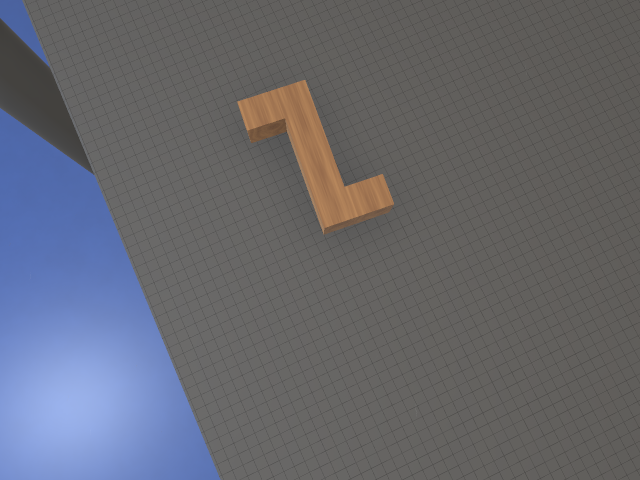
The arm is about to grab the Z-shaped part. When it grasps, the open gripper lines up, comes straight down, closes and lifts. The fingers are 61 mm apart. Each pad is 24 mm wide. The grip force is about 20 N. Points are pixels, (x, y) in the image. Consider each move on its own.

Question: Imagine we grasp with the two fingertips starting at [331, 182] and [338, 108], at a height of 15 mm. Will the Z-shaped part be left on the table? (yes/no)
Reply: yes

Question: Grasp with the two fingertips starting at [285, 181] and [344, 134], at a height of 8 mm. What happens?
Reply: It's held firmly, and lifts cleanly.

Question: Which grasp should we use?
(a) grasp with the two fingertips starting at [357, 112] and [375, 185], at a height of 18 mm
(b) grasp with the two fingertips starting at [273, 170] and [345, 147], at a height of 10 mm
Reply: (b)
